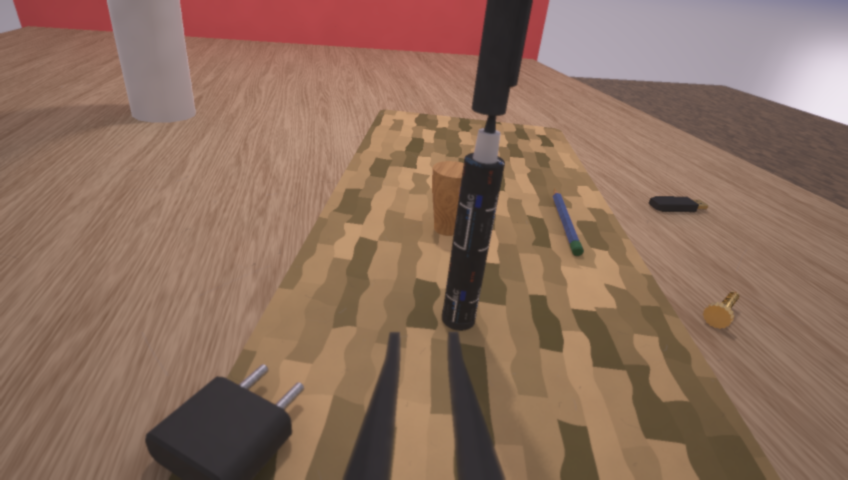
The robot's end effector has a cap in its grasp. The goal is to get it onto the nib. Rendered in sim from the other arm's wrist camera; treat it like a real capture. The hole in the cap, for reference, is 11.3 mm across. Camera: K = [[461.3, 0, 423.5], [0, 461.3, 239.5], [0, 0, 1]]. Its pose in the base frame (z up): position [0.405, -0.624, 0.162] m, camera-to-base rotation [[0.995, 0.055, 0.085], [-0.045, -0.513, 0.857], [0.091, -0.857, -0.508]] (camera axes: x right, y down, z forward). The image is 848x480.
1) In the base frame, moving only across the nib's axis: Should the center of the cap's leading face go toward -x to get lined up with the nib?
No
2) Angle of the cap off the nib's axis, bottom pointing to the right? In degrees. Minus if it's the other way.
0
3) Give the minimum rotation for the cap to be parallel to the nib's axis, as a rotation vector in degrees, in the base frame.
[0, 0, 0]
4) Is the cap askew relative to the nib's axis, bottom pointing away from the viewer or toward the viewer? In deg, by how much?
0°
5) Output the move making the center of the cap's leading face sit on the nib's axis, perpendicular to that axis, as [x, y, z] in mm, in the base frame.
[1.9, 0.1, 0.0]
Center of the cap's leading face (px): (488, 111)
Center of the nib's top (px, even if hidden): (492, 112)
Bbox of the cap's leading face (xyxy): [471, 106, 505, 116]
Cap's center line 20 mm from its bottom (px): (496, 60)
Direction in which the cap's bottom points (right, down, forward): [-0.09, 0.86, 0.51]
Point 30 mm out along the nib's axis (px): (505, 34)
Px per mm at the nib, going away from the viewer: 0.6
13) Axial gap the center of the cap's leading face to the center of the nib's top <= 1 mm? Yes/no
Yes
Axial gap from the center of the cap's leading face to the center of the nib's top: 1 mm
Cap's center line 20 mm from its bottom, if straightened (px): (496, 60)
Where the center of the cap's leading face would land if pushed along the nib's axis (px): (488, 112)
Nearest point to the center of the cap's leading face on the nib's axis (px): (492, 111)
